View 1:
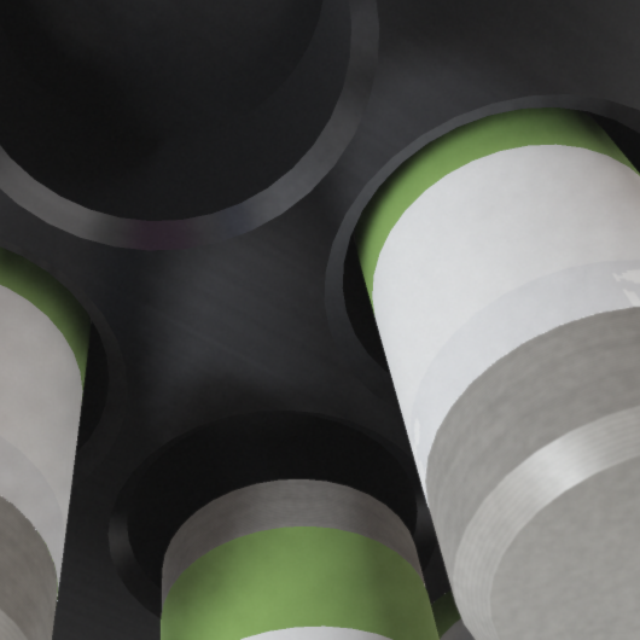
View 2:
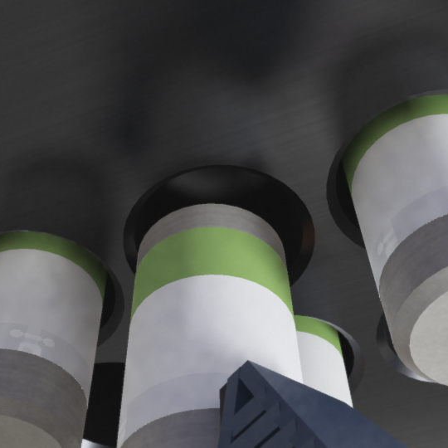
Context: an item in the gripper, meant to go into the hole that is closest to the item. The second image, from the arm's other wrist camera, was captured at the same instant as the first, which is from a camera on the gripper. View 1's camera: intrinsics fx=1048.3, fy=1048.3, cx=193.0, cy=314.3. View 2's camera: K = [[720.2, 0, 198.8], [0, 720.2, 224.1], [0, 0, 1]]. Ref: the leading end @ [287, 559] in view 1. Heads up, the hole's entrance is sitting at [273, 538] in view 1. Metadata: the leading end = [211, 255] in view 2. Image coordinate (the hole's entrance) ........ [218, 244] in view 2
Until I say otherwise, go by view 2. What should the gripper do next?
It's lined up and straight, so guide it straight in.
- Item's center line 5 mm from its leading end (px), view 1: [291, 594]
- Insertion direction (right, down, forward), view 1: [-0.01, -0.56, 0.83]
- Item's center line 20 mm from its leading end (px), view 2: [212, 332]
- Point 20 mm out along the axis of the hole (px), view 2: [221, 319]
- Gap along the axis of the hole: 2.4 mm
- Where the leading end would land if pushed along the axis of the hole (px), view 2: [210, 247]
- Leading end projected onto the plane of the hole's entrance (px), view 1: [286, 543]
